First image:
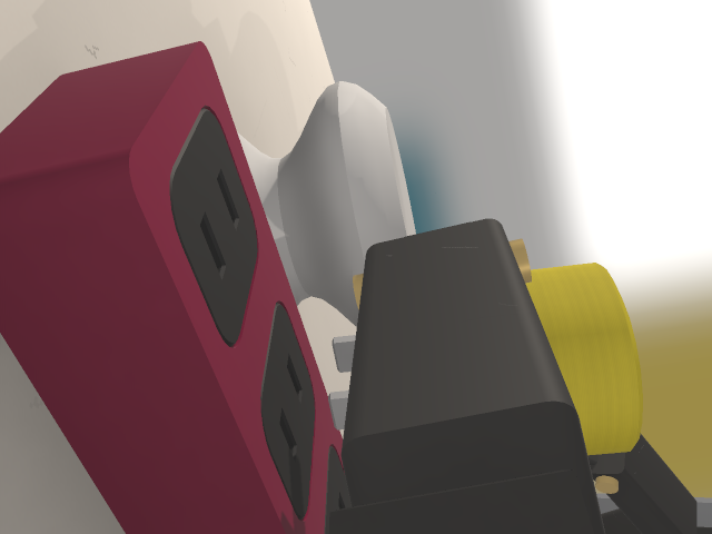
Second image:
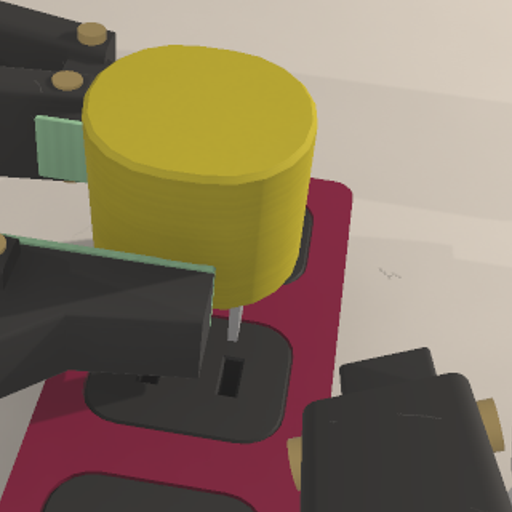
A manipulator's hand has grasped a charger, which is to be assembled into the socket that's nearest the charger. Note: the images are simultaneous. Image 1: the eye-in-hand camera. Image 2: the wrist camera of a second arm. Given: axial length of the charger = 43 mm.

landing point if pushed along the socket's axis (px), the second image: (193, 353)
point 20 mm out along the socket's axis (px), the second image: (196, 281)
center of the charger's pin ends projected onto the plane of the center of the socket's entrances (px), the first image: (285, 390)
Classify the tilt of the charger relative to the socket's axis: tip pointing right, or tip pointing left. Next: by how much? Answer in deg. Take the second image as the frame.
1° right
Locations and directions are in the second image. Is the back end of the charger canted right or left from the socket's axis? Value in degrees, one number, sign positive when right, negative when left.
-1
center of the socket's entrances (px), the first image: (291, 405)
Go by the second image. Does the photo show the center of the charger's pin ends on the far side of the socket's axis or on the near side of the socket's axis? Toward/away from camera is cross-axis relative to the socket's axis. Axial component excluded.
far side
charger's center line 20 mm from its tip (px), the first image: (462, 369)
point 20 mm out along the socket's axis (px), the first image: (415, 384)
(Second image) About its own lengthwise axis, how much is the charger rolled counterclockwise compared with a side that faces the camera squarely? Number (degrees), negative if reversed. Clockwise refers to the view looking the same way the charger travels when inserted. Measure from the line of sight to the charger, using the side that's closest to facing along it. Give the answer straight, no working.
-8
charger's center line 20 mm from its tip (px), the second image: (197, 233)
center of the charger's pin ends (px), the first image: (333, 382)
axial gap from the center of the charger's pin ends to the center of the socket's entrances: 7.7 mm
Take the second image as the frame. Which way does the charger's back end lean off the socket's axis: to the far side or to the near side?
near side
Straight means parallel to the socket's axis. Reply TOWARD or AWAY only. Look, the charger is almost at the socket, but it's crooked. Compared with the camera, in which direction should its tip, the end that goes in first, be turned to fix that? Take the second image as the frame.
TOWARD
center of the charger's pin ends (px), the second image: (195, 320)
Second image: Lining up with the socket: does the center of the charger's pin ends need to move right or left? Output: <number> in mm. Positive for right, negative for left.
-0.2
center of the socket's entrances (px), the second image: (190, 369)
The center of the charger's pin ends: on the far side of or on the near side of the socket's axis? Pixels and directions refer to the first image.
near side
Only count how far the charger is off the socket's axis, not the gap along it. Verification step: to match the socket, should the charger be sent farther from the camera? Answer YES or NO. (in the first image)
YES
